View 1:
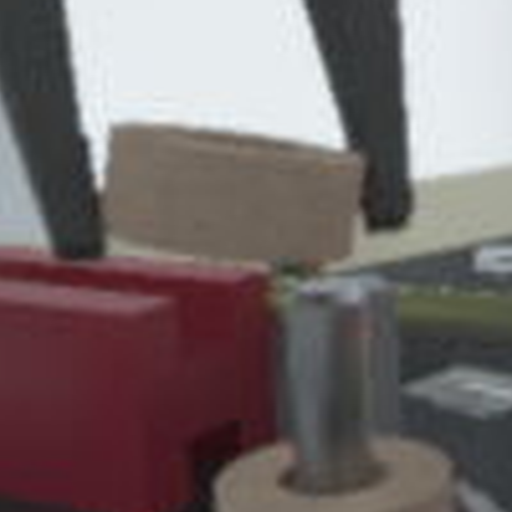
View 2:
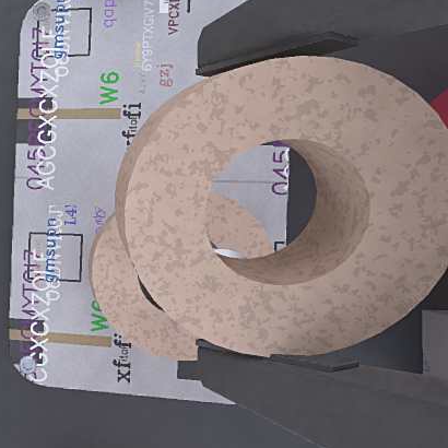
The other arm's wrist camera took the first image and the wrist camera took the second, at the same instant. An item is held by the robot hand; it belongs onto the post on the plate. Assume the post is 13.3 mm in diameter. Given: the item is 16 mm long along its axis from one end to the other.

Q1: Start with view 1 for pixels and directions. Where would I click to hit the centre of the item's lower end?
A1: (227, 239)
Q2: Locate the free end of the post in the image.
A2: (324, 285)
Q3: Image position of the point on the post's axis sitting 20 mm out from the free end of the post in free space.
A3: (317, 165)
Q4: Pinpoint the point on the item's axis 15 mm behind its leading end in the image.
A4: (238, 146)
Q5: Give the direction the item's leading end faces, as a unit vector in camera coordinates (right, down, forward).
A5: [-0.15, 0.98, 0.15]
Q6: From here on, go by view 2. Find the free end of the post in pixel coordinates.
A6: (224, 288)
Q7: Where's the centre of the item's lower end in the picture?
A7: (247, 198)
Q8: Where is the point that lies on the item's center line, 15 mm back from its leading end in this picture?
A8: (282, 212)
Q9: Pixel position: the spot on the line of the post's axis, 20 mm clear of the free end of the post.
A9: (266, 302)
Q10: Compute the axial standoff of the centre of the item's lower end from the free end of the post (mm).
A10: 9.0 mm
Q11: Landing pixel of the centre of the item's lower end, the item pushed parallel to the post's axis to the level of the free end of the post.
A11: (229, 201)
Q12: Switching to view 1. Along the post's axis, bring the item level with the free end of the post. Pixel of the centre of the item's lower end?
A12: (231, 294)
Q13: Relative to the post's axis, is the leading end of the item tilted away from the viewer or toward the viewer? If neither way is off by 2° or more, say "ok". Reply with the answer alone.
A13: ok
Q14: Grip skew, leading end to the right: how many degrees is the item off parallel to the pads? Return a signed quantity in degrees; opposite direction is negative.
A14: -10
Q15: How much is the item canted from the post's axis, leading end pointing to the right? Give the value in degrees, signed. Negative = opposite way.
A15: -10
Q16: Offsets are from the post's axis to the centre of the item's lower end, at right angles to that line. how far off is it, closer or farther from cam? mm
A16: closer, 2.2 mm
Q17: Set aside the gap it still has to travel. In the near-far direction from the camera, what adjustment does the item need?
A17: Move it farther from the camera.
